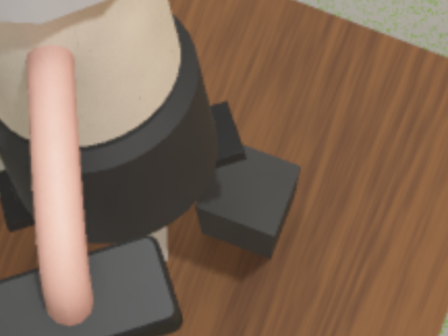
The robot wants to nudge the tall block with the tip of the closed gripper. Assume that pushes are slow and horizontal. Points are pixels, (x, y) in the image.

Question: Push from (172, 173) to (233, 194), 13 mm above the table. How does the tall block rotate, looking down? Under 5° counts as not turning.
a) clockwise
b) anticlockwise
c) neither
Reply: a
